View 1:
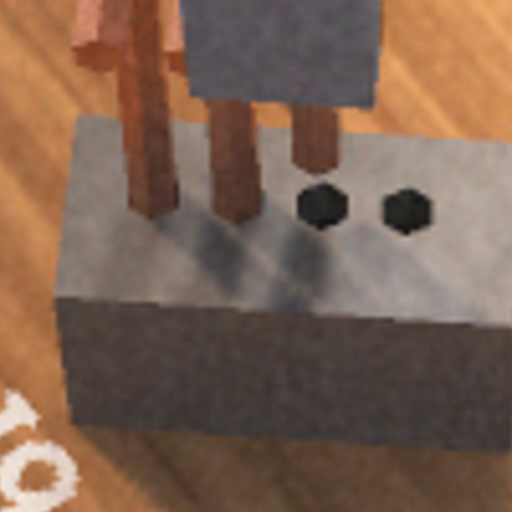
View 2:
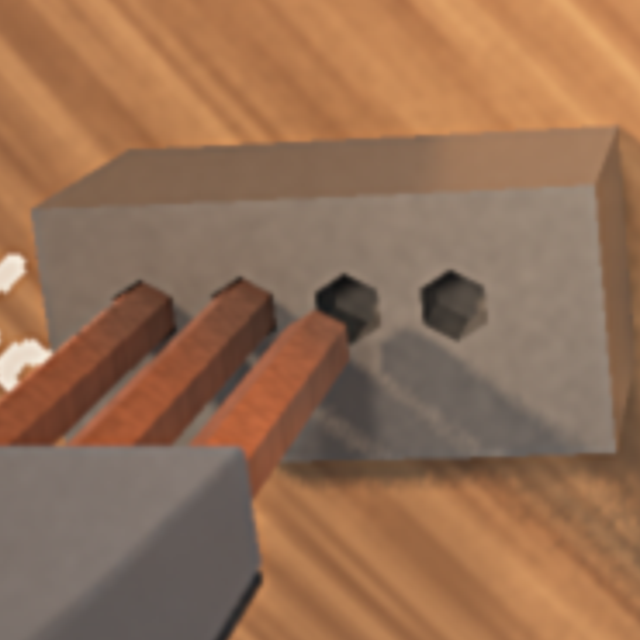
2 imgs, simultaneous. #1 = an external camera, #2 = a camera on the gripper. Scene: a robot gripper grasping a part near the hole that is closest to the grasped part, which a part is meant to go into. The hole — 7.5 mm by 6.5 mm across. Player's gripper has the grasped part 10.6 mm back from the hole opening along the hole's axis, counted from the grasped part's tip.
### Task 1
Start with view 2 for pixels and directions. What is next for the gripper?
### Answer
It's lined up and straight, so push it straight in.
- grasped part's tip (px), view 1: (317, 157)
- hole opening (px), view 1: (322, 206)
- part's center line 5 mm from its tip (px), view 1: (316, 133)
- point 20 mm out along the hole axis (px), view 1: (318, 113)
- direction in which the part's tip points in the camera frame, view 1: [0.00, 0.39, 0.92]
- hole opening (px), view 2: (347, 309)
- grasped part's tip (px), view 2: (319, 341)
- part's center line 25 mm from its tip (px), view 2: (248, 435)
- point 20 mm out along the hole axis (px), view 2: (299, 373)
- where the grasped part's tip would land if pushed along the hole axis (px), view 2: (344, 309)
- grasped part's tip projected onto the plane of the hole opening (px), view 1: (319, 205)
